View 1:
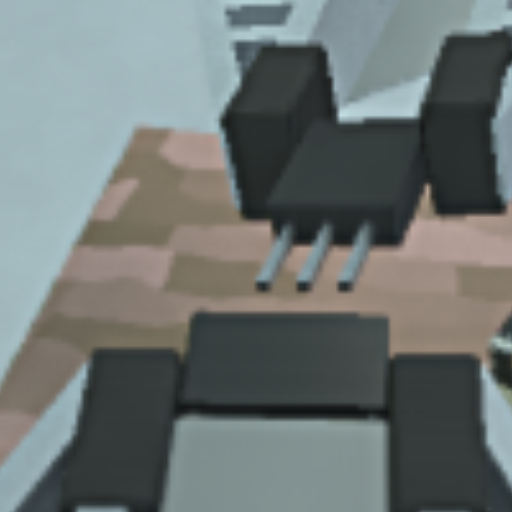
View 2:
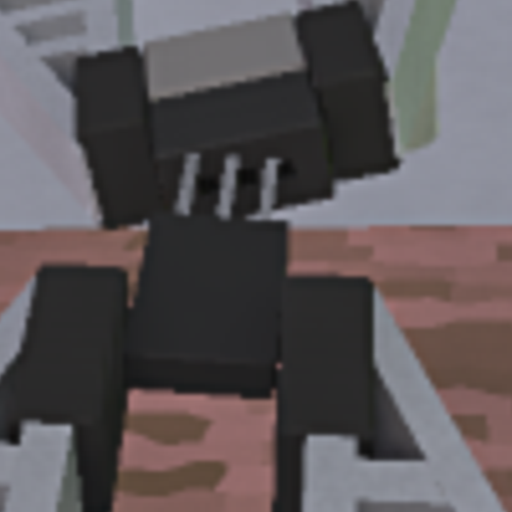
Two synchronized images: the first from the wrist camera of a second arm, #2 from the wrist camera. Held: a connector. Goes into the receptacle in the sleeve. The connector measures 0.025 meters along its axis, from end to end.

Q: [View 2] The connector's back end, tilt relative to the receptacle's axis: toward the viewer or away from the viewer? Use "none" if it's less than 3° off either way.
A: Away

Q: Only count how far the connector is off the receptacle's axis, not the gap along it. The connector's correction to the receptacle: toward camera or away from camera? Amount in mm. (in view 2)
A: Away from camera, 4 mm.

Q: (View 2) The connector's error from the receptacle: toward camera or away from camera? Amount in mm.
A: Toward camera, 4 mm.

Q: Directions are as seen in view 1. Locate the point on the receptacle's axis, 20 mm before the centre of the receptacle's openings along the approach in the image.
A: (303, 192)

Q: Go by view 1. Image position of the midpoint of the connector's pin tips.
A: (303, 286)

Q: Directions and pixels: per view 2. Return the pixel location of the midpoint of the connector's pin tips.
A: (232, 161)

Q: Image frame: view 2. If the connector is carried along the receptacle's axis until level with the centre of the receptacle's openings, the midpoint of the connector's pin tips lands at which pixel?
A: (229, 144)

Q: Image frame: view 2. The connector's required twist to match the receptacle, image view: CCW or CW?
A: CCW

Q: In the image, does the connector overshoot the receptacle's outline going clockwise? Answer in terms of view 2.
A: Yes.

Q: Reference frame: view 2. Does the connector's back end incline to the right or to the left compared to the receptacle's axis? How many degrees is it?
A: 13° left

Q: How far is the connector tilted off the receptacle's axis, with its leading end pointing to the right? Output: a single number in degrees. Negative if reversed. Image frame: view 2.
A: 13

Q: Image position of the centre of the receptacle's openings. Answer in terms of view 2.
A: (246, 178)

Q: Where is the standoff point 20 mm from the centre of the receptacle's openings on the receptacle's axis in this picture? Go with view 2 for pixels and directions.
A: (273, 311)

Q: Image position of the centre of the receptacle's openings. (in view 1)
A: (291, 348)

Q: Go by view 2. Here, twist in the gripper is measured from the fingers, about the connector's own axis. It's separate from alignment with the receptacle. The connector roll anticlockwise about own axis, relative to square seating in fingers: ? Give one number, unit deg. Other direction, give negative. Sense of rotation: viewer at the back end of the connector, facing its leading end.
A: 0

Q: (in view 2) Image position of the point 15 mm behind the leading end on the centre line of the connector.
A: (213, 282)

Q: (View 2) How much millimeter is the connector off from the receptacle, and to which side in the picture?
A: 1 mm to the left

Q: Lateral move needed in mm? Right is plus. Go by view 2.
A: 1 mm

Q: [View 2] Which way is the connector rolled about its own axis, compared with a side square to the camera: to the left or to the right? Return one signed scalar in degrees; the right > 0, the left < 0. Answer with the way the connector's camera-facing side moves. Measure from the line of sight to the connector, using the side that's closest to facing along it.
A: -7

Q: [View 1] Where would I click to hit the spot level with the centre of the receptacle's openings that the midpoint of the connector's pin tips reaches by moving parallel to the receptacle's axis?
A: (301, 312)

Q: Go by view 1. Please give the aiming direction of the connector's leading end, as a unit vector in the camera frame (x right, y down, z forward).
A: [-0.23, 0.51, -0.82]
